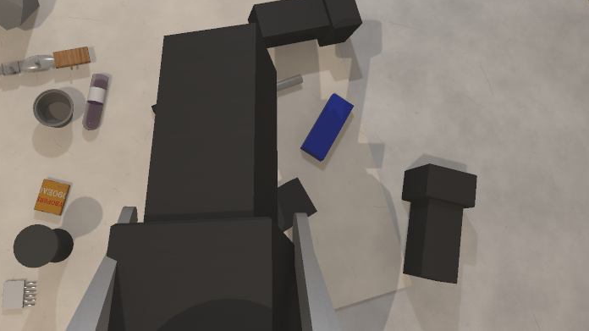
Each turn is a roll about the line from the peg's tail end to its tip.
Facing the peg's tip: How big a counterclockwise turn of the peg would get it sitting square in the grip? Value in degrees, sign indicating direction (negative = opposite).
17

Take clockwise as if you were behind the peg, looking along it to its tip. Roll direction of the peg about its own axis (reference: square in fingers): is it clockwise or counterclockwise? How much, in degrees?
17° counterclockwise
